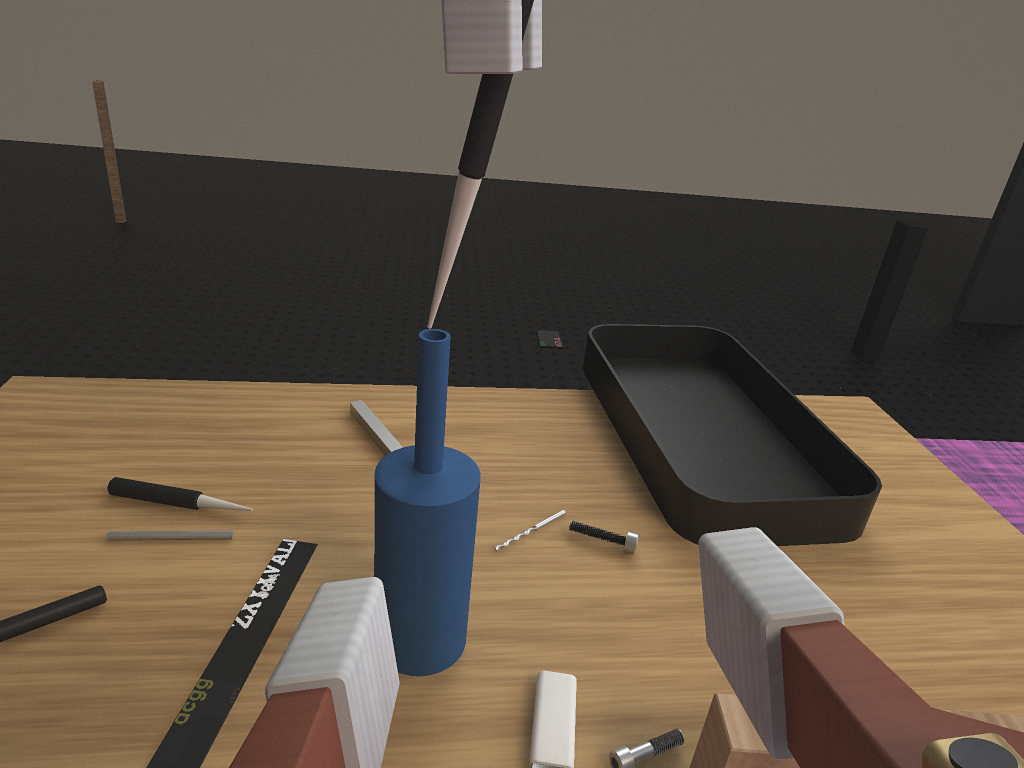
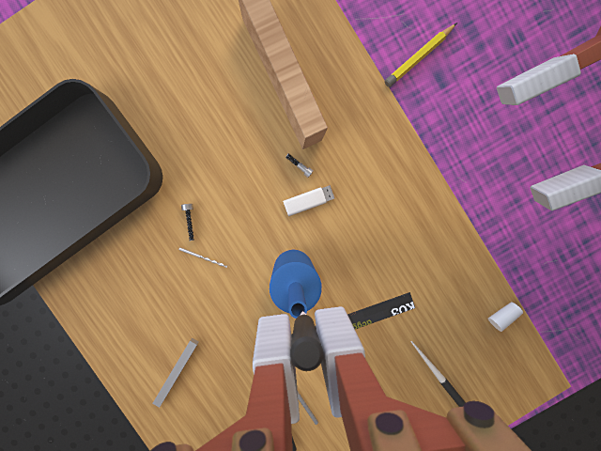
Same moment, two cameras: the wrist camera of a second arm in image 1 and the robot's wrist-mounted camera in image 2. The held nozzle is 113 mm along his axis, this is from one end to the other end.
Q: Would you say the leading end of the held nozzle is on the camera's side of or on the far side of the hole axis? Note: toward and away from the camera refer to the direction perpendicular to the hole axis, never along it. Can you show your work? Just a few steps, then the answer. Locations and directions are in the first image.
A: The first image: tip at (429, 327), hole at (434, 335)
The second image: tip at (302, 312), hole at (298, 309)
Let g be the gap along the axis, d the offset away from the first image's camera, and s the offset to the right in the first image
s ≈ -1.9 mm
In the first image it looks 2.6 mm out along the axis: 0.91 g + 0.41 d = 2.6
In the second image it looks 2.6 mm across the axis (right is positive): -0.91 d - 0.4 s = 2.6
Solving: g = 3.8 mm, d = -2.0 mm
Answer: Camera's side
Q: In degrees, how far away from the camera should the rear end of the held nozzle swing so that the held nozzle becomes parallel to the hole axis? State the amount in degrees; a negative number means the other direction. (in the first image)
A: +4
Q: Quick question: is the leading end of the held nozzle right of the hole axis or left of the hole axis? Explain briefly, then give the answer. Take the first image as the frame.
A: Tip at (429, 327), hole at (434, 335)
Gap along the axis ≈ 3.7 mm
Pushed straight in, it lands at (428, 337)
Its miss has a component of 5.7 px left
Scale that way ≈ 2.96 px/mm
Offset = 5.7 / 2.96 = 1.9 mm
Answer: Left
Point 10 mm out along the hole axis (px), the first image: (435, 308)
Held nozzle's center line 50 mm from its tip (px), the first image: (467, 185)
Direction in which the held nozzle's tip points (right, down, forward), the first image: [-0.29, 0.82, 0.50]
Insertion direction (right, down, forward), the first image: [-0.10, 0.88, 0.47]
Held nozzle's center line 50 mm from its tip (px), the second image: (303, 323)
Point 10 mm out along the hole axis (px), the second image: (298, 315)
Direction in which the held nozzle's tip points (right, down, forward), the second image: [0.03, 0.14, 0.99]
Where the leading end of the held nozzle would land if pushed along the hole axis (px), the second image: (302, 310)
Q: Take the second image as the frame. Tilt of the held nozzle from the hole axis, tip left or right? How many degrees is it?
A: Right, 1 degree
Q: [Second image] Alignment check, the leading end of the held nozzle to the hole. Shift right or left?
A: Left
